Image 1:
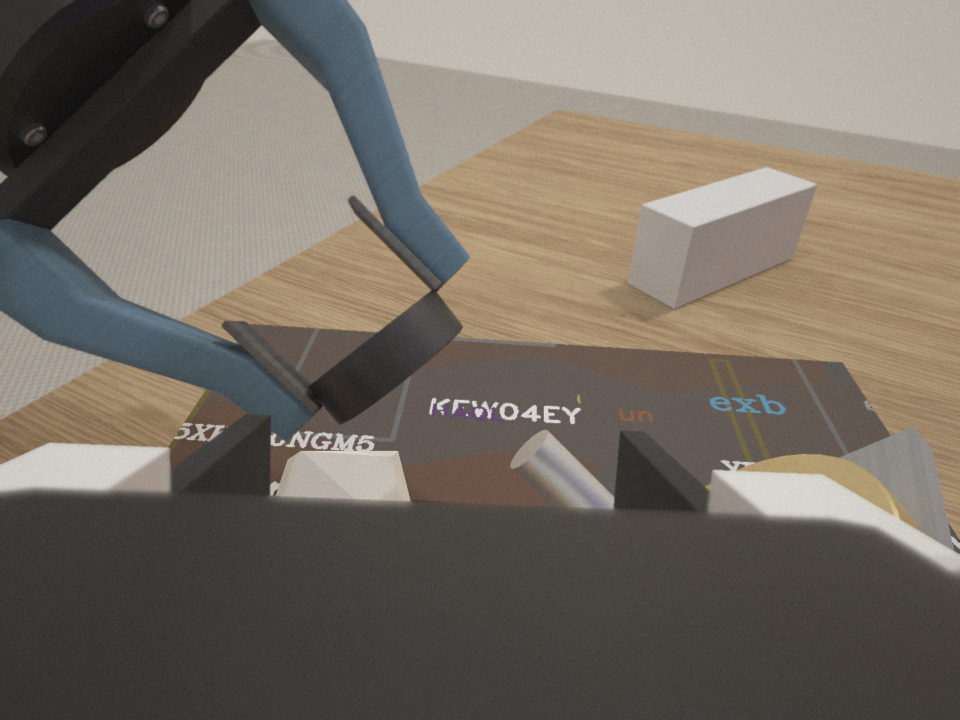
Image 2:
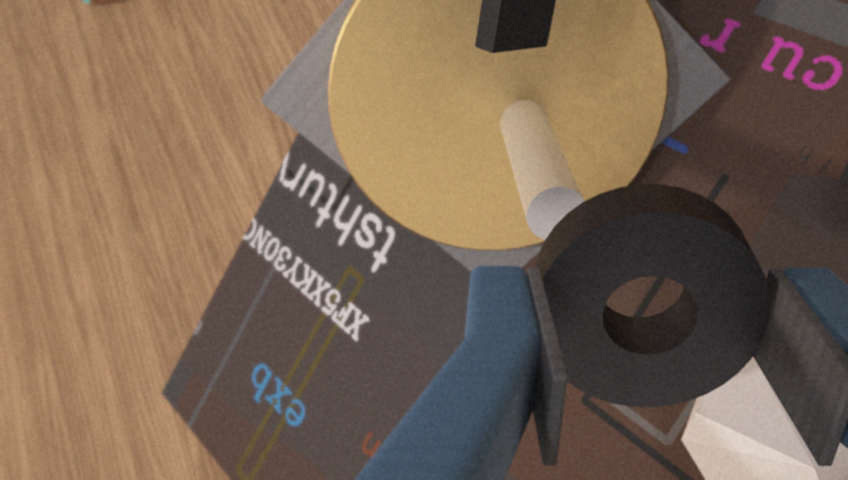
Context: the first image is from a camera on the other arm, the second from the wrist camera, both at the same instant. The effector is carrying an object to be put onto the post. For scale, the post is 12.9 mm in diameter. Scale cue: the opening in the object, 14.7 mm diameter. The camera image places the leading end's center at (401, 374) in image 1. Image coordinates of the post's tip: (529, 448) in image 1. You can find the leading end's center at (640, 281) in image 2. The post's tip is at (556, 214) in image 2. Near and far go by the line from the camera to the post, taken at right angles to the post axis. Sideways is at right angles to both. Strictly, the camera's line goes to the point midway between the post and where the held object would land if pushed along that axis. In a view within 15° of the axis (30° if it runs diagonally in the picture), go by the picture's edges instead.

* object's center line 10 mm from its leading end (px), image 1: (374, 341)
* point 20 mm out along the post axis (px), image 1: (471, 392)
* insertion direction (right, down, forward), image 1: [0.70, 0.70, 0.12]
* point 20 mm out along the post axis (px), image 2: (573, 260)
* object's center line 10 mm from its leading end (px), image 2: (648, 312)
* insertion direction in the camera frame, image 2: [-0.01, -0.47, 0.88]
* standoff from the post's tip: 35 mm
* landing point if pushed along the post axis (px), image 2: (598, 195)
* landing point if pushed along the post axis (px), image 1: (507, 477)
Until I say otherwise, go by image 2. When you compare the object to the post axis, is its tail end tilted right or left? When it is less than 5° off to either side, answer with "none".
left
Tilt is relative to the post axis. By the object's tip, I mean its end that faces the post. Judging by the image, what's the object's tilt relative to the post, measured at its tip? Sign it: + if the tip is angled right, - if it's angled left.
6.2°
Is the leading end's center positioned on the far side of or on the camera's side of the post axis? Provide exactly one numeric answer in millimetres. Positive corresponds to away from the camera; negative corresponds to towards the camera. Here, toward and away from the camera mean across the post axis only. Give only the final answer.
0
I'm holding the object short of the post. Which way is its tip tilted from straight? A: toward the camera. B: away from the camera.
B
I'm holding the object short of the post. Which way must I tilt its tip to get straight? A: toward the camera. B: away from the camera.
A
